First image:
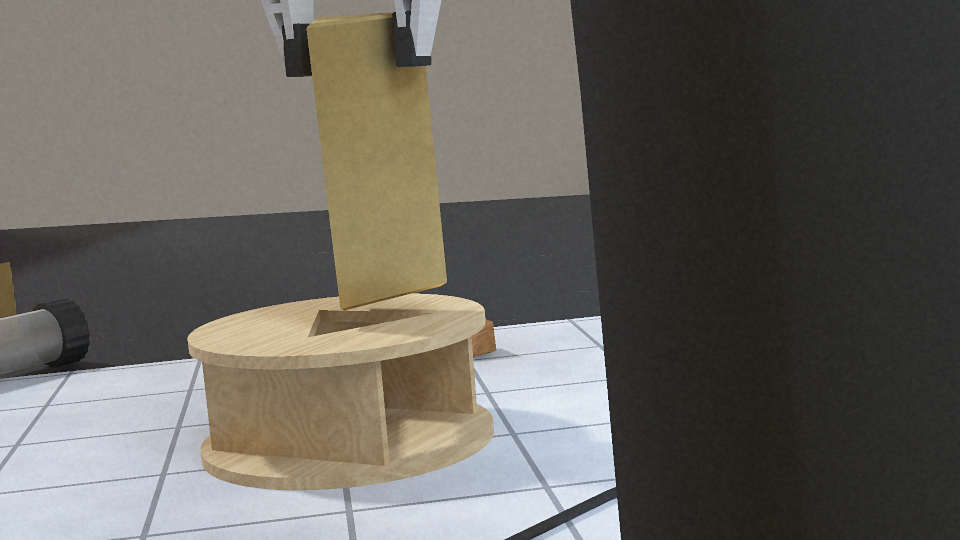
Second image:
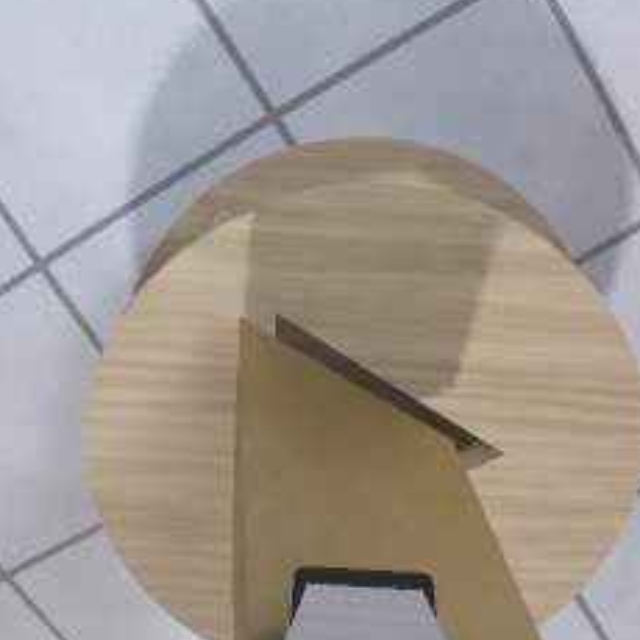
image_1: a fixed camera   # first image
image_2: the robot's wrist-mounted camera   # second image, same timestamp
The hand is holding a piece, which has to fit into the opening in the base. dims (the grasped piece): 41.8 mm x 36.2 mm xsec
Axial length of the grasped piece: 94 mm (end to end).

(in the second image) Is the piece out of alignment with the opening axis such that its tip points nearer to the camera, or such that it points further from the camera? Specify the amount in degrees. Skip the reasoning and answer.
further, 1 deg

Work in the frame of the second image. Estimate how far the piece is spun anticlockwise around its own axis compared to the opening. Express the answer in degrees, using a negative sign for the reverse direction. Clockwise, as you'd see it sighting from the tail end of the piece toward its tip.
0

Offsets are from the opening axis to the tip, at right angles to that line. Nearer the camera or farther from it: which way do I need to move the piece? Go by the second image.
Farther from it.

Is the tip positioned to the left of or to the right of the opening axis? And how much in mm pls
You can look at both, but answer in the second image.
left, 7 mm

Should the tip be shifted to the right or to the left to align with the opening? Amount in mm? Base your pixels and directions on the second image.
right, 7 mm

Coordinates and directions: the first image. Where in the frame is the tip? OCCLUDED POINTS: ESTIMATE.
(378, 292)

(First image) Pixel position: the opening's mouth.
(354, 319)

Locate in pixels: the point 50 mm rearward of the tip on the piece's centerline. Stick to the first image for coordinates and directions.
(362, 150)

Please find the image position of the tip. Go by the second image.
(307, 434)

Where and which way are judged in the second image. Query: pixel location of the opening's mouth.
(348, 446)

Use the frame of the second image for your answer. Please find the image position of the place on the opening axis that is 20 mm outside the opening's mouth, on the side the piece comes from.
(351, 506)

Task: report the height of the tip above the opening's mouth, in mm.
8 mm

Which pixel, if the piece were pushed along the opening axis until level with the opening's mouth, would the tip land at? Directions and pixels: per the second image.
(308, 412)

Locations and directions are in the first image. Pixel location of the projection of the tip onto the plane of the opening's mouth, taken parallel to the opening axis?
(380, 315)
